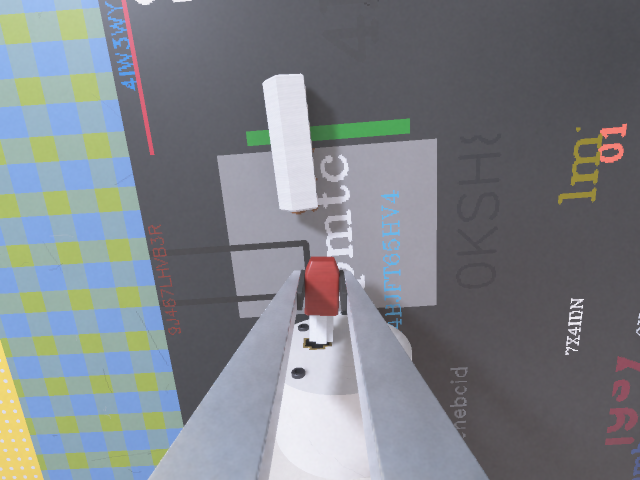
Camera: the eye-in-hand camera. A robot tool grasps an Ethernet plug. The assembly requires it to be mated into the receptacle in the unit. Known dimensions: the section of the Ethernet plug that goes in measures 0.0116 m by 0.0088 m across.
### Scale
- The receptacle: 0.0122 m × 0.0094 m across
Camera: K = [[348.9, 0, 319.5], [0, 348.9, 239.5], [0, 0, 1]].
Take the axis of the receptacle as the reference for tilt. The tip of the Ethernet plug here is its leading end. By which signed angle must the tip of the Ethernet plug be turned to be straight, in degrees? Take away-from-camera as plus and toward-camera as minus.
+2.6°
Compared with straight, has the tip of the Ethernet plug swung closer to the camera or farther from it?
closer
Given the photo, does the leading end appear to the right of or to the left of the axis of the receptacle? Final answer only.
right
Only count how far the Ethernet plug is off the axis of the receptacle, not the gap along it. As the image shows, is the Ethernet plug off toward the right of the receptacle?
Yes
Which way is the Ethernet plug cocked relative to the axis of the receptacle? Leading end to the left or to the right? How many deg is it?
left, 4.8°
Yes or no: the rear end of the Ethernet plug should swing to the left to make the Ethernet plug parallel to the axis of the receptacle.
yes
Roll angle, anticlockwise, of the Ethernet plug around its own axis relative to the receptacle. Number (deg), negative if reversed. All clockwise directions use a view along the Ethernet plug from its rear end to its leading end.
0.0
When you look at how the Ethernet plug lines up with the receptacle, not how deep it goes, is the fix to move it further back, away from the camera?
Yes
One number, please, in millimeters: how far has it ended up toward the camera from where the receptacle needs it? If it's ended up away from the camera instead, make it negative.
+2.0 mm
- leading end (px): (321, 338)
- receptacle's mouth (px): (317, 342)
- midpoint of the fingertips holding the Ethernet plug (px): (322, 277)
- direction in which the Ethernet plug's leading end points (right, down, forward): [-0.02, 0.98, 0.19]
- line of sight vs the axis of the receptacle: 59.9°
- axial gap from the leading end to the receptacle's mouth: 0.30 cm
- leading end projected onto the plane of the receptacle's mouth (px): (321, 344)
